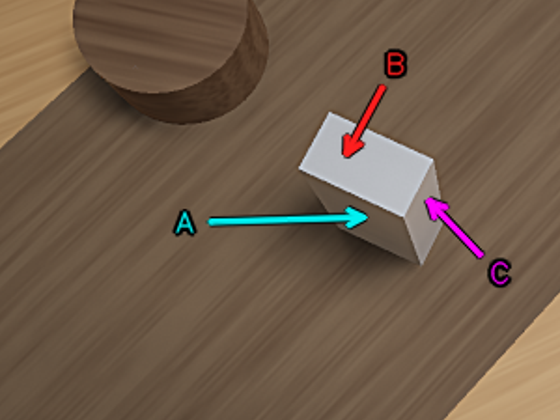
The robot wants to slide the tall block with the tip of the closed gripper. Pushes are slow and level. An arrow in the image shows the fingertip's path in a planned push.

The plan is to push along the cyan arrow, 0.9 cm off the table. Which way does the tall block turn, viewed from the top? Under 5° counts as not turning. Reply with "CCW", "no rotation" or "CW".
no rotation
